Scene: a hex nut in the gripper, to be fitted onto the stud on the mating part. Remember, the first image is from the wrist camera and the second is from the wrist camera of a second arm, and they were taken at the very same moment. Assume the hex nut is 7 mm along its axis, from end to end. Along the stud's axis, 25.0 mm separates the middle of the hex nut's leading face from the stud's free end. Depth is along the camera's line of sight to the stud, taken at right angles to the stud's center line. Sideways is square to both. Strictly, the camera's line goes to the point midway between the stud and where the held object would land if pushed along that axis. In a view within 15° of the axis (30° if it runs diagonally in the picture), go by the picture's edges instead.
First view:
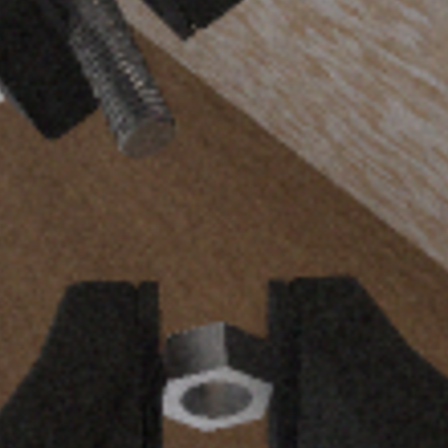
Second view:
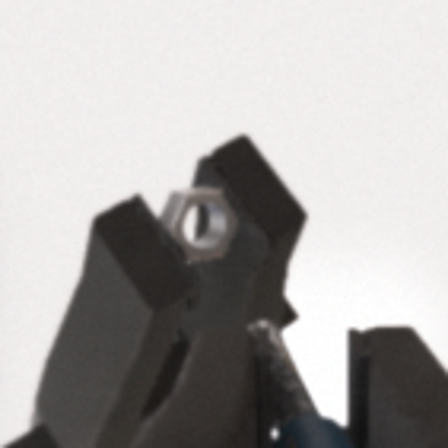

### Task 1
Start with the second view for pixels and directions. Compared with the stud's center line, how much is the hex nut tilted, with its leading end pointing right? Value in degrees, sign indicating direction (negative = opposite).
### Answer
20

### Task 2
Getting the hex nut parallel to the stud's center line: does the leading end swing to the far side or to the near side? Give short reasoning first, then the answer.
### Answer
Leading end at (205, 225)
10 mm back along its center line: (183, 218)
If it were straight, that would be at (196, 204)
The difference has a component of 5.4 px to the far side
At about 4.61 px/mm, that's 5.4 / 4.61 = 1.2 mm
Its back end leans asin(1.2 / 10) = 7° that way, so its leading end points to the near side
Final answer: Far side

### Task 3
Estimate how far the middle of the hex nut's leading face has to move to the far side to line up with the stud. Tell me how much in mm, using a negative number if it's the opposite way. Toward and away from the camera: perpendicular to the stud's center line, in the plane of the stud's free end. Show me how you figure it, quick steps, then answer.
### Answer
The second view: leading end at (205, 225), stud at (260, 339)
The first view: leading end at (213, 353), stud at (149, 139)
Let g be the gap along the axis, d the offset away from the second view's camera, and s the offset to the right in the second view
s ≈ -0.7 mm
In the second view it looks 23.7 mm out along the axis: 0.55 g - 0.84 d = 23.7
In the first view it looks 27.2 mm out along the axis: 0.85 g - 0.5 d + 0.15 s = 27.2
Solving: g = 25.3 mm, d = -11.7 mm
Final answer: 11.7
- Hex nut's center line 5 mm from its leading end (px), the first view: (215, 387)
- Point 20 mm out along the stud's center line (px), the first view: (210, 270)
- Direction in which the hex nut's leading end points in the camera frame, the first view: [-0.03, -0.74, 0.68]
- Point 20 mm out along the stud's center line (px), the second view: (236, 287)
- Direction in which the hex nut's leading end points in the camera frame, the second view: [0.48, 0.11, -0.87]
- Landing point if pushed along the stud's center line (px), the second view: (232, 287)
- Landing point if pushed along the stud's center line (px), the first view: (140, 193)
